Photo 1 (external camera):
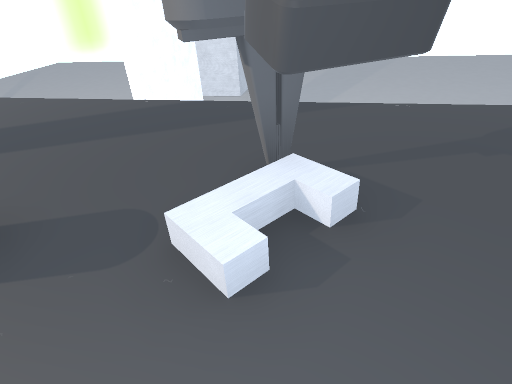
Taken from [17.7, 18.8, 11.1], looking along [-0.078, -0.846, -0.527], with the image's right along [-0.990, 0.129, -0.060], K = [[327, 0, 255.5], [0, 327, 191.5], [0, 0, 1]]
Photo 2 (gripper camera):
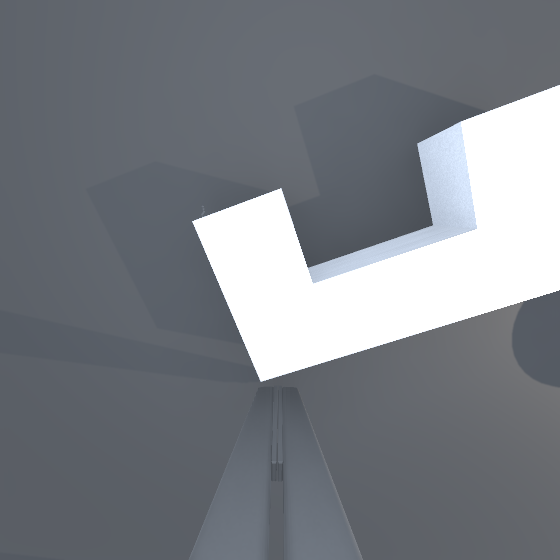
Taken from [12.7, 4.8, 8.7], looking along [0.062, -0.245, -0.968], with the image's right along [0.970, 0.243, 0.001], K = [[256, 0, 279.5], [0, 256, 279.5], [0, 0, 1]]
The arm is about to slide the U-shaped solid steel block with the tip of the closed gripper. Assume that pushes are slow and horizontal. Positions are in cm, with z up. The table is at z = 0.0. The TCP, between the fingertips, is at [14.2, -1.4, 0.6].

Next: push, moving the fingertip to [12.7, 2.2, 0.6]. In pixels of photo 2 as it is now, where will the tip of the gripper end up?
[261, 292]

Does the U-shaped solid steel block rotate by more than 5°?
Yes

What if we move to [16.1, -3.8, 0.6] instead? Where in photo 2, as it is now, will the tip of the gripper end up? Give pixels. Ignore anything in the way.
[312, 454]

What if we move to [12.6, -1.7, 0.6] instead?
[235, 390]

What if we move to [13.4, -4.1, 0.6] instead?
[242, 446]

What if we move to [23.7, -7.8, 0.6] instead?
[450, 554]
